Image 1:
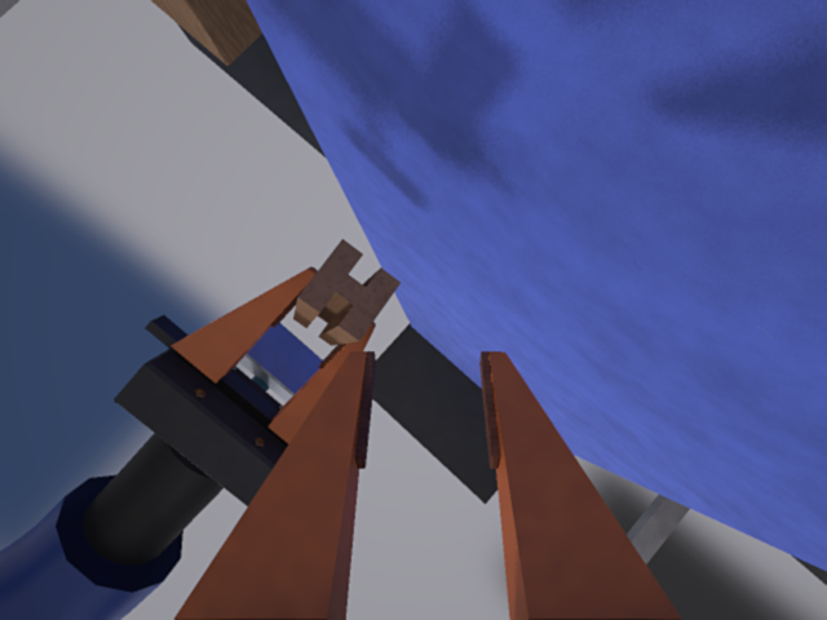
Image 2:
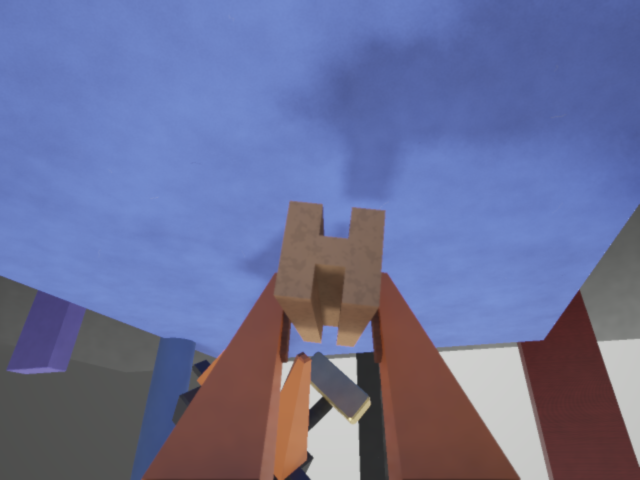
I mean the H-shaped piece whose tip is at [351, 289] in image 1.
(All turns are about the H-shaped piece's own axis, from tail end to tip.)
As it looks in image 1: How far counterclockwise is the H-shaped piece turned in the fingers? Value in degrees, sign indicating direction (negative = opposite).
6
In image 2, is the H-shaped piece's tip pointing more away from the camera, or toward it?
Away
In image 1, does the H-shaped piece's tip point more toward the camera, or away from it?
Toward
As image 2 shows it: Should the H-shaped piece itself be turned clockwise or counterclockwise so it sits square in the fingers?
Counterclockwise
